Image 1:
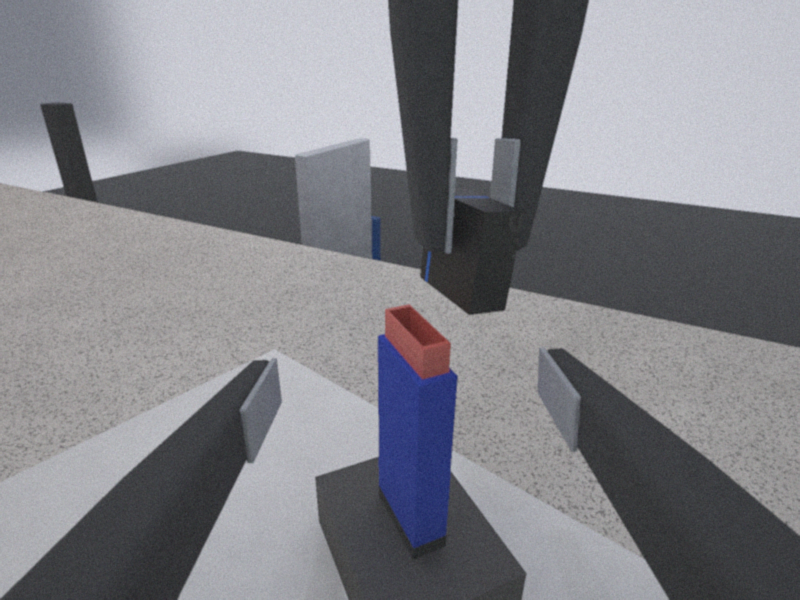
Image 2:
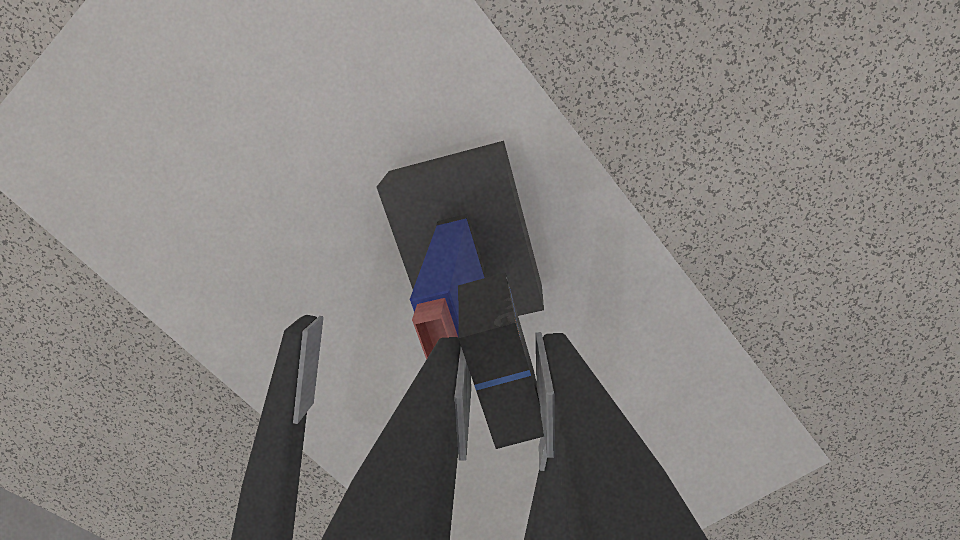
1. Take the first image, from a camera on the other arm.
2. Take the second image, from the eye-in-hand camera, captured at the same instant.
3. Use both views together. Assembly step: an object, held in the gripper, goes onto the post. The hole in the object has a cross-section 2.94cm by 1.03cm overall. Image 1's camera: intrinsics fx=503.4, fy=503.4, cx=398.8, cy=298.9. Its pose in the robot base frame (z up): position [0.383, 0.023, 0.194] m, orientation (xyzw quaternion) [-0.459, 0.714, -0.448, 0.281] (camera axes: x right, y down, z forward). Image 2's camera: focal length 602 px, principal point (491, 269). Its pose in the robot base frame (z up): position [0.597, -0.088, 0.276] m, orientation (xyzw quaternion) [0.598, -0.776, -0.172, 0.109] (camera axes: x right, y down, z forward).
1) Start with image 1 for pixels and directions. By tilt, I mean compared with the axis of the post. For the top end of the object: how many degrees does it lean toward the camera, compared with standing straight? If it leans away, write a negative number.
-3.5°

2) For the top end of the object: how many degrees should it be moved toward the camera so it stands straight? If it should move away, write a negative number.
+3.5°

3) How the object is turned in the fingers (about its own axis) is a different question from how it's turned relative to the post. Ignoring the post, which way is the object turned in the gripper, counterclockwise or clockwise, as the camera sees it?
It's turned counterclockwise in the gripper.

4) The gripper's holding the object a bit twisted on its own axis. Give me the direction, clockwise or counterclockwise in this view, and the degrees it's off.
Counterclockwise, 13.2°

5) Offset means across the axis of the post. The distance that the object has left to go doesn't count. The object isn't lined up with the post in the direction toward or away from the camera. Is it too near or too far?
Too far

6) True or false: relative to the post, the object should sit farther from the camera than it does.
False

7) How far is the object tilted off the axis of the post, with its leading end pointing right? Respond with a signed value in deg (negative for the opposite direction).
-4.4

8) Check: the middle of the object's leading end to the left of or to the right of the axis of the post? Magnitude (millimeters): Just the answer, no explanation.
14 mm right

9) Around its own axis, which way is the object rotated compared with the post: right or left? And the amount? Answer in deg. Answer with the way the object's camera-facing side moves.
0.3 degrees right

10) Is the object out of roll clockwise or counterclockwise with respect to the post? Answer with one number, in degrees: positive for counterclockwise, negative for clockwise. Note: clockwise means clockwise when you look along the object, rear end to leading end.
0.3
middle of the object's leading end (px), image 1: (459, 293)
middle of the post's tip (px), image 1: (416, 325)
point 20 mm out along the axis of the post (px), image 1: (417, 266)
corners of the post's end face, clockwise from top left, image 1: (384, 308), (409, 304), (451, 343), (423, 349)
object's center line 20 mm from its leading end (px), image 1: (468, 237)
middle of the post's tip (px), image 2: (440, 355)
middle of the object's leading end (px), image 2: (497, 328)
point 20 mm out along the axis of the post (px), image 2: (432, 393)
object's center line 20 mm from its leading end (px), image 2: (501, 362)
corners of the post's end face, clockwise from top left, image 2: (411, 319), (441, 313), (467, 390), (439, 396)
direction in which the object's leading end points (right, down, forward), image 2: [-0.05, -0.36, 0.93]
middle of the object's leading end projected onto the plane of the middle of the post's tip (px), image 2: (497, 321)
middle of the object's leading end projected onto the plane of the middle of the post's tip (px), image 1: (459, 304)

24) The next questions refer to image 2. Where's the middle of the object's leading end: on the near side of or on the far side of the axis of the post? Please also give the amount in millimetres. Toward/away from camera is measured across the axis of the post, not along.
15 mm to the near side

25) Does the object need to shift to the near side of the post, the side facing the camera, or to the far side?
far
